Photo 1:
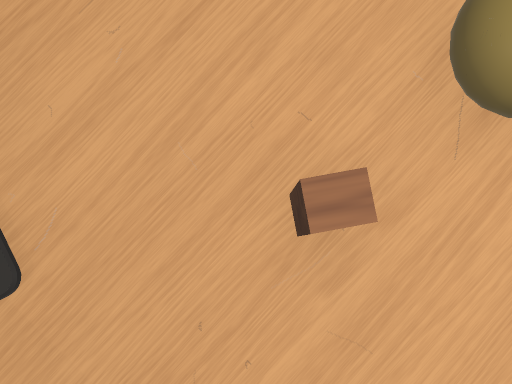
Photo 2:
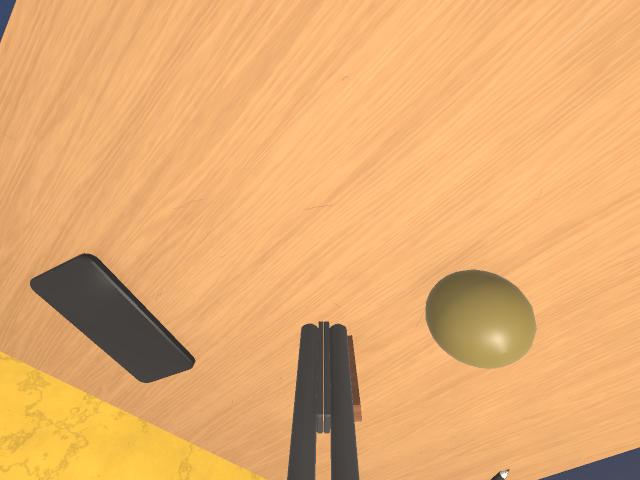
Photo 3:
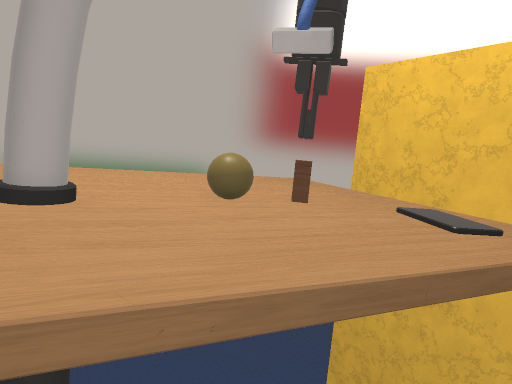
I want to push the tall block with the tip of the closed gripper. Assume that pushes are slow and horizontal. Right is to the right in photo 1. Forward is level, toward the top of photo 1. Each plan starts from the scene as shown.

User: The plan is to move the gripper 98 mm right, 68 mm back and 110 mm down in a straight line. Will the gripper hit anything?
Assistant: Yes.

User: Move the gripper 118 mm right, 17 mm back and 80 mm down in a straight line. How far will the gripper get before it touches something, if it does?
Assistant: About 112 mm

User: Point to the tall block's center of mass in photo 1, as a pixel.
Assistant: (327, 206)

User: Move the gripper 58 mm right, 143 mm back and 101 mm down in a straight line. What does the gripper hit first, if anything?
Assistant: The tall block
